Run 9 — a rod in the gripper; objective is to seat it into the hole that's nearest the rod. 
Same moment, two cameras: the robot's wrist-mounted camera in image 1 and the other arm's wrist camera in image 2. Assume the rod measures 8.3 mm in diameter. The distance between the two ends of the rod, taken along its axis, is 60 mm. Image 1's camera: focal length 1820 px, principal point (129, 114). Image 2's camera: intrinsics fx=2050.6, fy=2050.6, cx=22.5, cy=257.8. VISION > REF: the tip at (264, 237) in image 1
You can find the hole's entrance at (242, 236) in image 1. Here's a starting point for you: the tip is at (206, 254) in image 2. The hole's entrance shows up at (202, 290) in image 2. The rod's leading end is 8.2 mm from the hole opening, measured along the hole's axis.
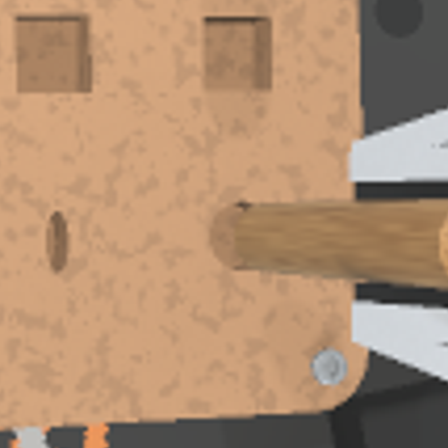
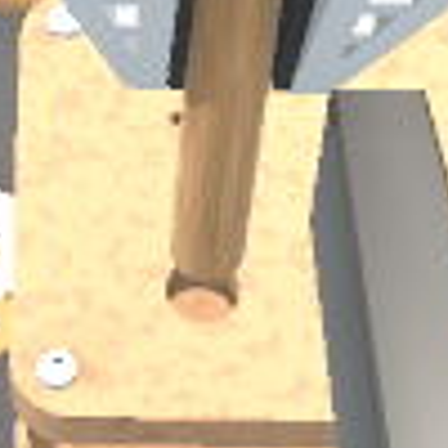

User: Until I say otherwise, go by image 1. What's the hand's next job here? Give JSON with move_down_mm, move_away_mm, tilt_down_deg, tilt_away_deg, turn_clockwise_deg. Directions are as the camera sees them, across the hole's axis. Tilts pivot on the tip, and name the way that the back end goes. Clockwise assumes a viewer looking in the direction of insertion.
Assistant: {"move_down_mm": 0.0, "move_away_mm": 0.0, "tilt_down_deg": 0, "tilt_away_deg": 0, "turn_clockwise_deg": 0}

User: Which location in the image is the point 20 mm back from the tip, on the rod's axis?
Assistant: (324, 239)

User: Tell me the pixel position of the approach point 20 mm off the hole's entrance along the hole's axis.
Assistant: (297, 238)

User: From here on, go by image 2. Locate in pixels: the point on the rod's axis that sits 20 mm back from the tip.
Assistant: (217, 156)

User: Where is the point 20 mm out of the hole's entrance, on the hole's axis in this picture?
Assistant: (212, 198)

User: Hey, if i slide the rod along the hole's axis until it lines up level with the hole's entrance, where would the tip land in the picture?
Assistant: (202, 290)

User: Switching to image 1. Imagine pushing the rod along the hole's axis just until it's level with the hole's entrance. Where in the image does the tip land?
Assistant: (242, 236)
